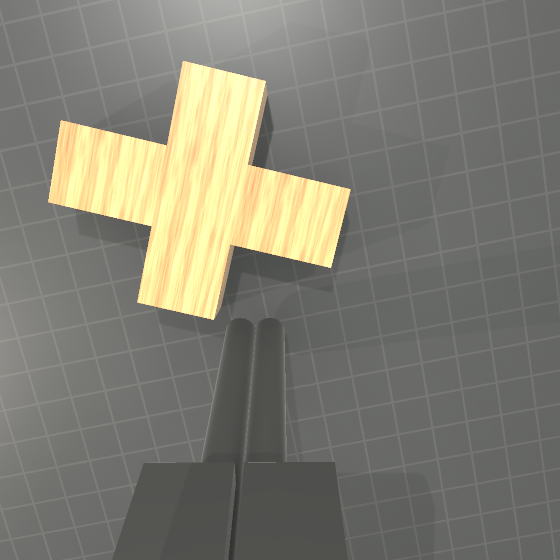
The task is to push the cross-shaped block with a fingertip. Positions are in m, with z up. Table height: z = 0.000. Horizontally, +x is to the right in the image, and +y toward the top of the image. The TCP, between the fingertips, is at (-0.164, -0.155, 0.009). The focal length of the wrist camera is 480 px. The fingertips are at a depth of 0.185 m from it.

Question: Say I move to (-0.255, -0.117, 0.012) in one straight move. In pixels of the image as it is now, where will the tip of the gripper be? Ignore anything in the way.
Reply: (6, 244)

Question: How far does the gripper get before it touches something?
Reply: About 0.006 m
